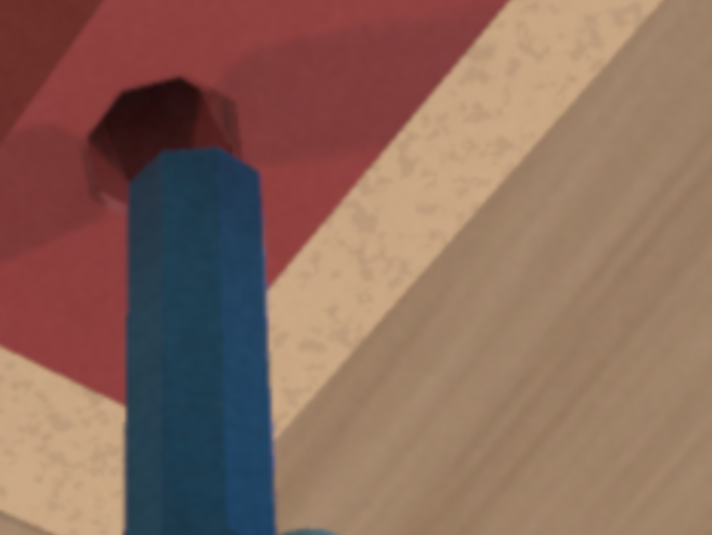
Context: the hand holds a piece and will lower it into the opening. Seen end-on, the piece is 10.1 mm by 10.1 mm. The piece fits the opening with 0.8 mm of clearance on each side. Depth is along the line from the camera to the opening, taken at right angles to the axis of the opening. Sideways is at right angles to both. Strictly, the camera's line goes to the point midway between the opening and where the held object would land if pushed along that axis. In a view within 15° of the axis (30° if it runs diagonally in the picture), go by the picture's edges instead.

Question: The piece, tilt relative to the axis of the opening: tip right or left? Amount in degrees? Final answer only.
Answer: right, 16 degrees
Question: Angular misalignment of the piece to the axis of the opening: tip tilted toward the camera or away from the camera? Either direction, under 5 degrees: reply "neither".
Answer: toward
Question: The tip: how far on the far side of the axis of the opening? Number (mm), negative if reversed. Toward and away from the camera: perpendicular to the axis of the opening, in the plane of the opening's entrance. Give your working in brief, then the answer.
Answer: Tip at (195, 196), opening at (161, 150)
Gap along the axis ≈ 8.8 mm
Pushed straight in, it lands at (171, 142)
Its miss has a component of 3.0 px toward the camera
Scale that way ≈ 10.54 px/mm
Offset = 3.0 / 10.54 = 0.3 mm
So: -0.3
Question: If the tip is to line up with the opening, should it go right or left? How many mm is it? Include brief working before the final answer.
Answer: Tip at (195, 196), opening at (161, 150)
Gap along the axis ≈ 8.8 mm
Pushed straight in, it lands at (171, 142)
Its miss has a component of 11.5 px right
Scale that way ≈ 12.51 px/mm
Offset = 11.5 / 12.51 = 0.9 mm
So: left, 0.9 mm
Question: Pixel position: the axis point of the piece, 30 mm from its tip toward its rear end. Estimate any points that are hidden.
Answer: (200, 509)
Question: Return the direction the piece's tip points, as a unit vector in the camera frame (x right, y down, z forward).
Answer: [0.07, -0.80, 0.59]
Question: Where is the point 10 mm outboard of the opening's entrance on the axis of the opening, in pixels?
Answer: (190, 212)
